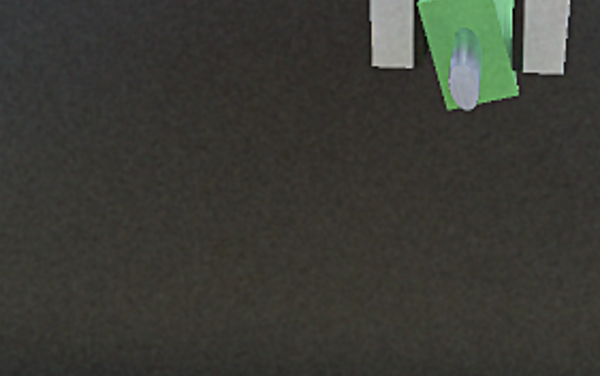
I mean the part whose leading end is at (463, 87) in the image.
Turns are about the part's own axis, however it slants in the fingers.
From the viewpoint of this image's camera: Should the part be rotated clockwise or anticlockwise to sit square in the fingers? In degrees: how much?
clockwise, 16°
